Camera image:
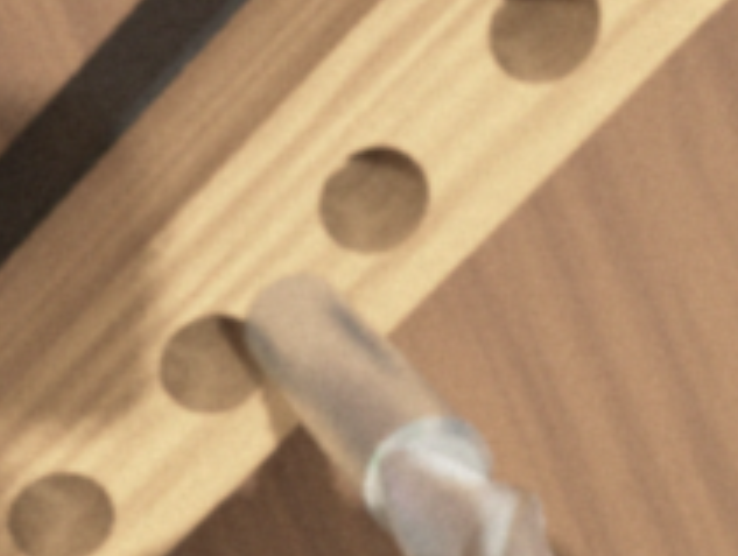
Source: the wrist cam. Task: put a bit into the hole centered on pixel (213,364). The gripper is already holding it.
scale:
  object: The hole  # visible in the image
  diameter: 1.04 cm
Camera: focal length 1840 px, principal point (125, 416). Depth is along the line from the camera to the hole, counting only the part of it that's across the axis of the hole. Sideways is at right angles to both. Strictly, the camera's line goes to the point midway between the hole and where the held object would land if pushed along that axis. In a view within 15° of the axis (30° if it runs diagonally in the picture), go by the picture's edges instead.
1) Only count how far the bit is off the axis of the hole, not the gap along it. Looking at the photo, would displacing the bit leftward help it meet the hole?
Yes
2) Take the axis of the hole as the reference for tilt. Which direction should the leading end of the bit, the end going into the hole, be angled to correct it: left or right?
right
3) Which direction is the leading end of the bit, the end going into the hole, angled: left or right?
left
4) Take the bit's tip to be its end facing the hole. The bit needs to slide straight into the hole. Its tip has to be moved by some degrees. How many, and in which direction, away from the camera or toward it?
4.2 degrees, toward the camera.
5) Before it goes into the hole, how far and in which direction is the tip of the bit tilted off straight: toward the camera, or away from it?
4.2° away from the camera
